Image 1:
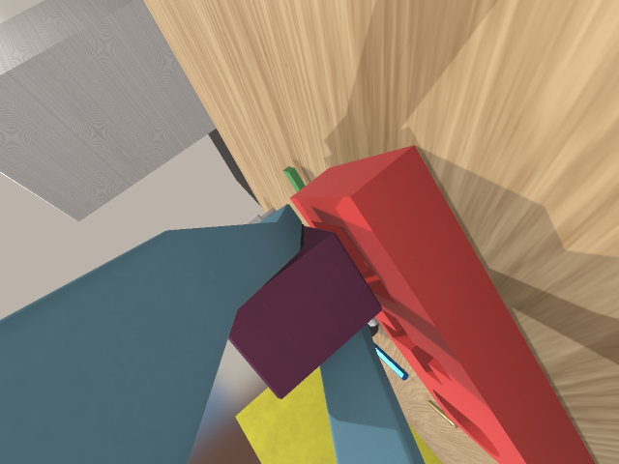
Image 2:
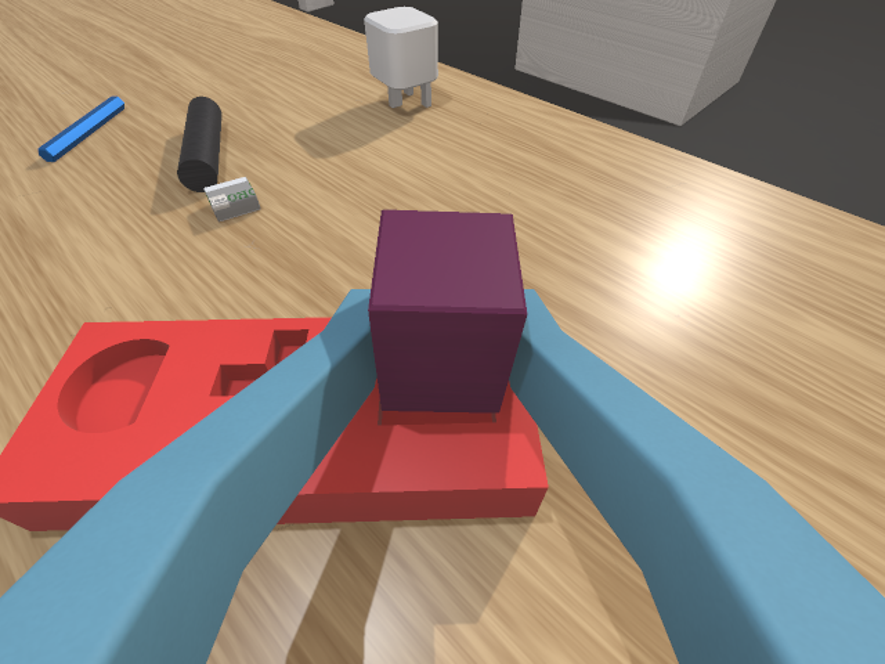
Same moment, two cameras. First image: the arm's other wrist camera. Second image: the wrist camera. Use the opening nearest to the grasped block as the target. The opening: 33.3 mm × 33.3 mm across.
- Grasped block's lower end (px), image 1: (338, 262)
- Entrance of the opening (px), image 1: (349, 259)
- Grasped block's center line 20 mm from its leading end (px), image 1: (296, 296)
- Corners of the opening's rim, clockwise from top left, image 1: (310, 220), (343, 227), (397, 305), (354, 281)
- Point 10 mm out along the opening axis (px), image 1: (329, 276)
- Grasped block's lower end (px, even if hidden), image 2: (440, 364)
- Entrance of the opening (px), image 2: (436, 374)
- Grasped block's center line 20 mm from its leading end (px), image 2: (443, 322)
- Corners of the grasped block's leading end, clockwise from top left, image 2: (392, 323), (488, 325), (495, 411), (384, 409)
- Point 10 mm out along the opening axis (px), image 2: (435, 354)
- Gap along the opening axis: 3.9 mm
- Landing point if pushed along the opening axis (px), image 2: (440, 372)
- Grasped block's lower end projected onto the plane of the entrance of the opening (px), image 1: (346, 255)
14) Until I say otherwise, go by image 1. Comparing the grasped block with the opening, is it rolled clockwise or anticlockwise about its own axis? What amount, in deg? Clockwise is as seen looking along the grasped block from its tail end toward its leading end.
2° clockwise
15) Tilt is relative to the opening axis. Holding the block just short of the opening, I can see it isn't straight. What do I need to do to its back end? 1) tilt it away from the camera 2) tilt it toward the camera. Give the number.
1
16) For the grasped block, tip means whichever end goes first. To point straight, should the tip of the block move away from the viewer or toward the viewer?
toward
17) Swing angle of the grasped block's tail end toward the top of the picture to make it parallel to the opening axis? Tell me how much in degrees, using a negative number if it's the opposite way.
-1
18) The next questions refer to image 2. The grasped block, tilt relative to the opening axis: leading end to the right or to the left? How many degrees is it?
2° left
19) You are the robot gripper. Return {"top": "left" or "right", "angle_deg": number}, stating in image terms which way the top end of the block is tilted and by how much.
{"top": "right", "angle_deg": 2}
